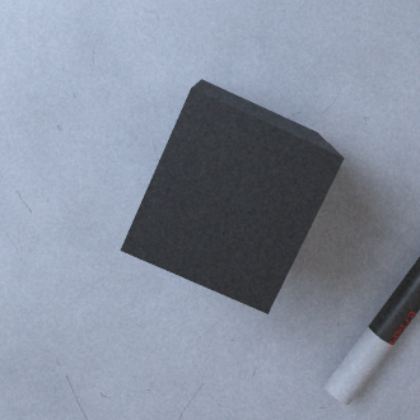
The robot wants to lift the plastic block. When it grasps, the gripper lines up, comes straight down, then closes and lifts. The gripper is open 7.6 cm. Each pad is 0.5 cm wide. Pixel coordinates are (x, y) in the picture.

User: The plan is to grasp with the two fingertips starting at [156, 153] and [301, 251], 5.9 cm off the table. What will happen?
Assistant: It's held firmly, and lifts cleanly.
